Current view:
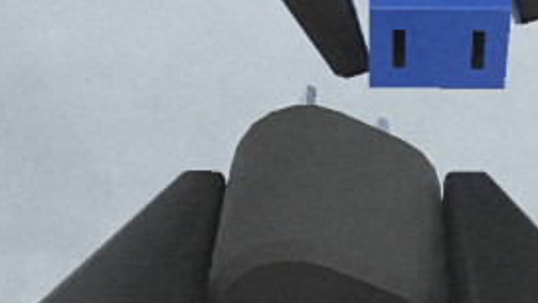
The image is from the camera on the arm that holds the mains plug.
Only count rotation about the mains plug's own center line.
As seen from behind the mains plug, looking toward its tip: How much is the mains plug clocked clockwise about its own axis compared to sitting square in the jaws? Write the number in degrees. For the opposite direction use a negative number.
27.2
